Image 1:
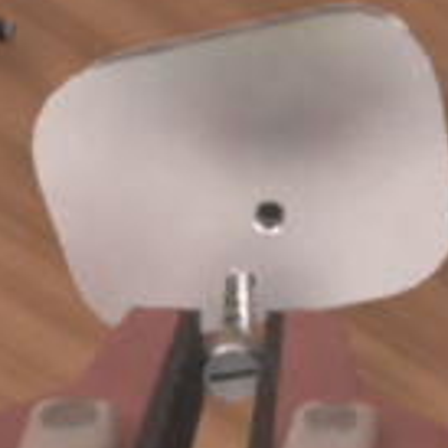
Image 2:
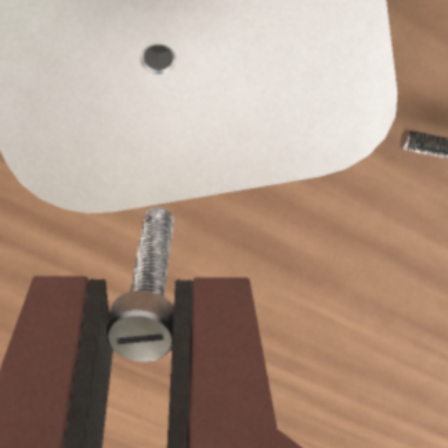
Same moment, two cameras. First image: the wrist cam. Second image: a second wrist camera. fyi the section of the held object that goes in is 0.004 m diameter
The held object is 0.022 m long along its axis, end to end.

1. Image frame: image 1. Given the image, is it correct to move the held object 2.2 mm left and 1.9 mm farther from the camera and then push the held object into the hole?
Not yet. That move goes the wrong way. Swing the held object's back end 4° left and 6° closer to the camera, pivoting on its leading end. Move the held object 2.2 mm right and 1.9 mm farther from the camera. Then guide it straight in.
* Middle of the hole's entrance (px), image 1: [269, 216]
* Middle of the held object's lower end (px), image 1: [241, 281]
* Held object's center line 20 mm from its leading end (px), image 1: [233, 366]
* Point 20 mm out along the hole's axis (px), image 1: [261, 259]
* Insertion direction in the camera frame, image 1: [0.00, -0.39, 0.92]
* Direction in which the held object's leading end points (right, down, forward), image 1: [-0.04, -0.49, 0.87]
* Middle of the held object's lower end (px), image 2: [159, 219]
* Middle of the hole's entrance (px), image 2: [158, 59]
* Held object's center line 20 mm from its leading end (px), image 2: [141, 327]
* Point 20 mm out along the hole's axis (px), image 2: [150, 137]
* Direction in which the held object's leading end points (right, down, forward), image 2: [0.08, -0.56, 0.83]
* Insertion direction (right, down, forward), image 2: [0.03, -0.65, 0.76]
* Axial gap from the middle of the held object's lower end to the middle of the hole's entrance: 34.2 mm
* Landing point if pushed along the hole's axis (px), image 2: [170, 71]
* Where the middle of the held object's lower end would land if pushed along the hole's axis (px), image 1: [258, 203]
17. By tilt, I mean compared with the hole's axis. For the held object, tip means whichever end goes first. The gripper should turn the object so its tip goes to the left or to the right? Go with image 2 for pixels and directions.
So the tip goes to the left.
